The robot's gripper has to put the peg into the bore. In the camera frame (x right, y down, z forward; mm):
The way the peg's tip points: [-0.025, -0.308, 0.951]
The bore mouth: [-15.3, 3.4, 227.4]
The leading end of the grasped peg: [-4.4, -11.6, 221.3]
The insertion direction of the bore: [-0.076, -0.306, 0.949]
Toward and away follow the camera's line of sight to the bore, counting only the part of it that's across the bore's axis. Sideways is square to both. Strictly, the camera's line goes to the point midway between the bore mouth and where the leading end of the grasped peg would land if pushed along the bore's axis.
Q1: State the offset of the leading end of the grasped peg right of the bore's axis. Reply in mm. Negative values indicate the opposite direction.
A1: +12
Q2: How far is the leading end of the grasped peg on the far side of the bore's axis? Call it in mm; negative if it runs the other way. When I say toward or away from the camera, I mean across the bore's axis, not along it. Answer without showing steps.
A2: -15
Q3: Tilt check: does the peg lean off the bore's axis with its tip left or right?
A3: right
